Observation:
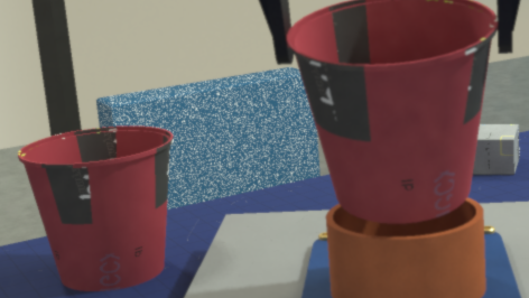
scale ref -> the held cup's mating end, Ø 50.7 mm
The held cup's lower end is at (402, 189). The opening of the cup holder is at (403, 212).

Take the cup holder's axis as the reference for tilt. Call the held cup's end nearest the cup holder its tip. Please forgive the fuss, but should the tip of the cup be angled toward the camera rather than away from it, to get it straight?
Yes
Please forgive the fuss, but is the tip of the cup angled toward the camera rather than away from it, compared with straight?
No
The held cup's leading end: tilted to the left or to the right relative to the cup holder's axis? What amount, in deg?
right, 1 deg
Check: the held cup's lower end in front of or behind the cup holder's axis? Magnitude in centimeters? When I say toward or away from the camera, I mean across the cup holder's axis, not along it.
behind, 0.32 cm
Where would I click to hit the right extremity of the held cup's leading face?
(470, 185)
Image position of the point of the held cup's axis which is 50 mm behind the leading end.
(393, 67)
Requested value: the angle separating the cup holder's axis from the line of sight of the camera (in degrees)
72 deg
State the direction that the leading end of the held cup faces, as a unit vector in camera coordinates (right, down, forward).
[0.12, 0.89, 0.44]
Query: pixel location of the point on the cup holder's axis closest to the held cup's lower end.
(402, 191)
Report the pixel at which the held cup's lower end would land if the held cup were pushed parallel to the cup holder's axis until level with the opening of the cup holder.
(403, 210)
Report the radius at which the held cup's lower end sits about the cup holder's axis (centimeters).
0.32 cm
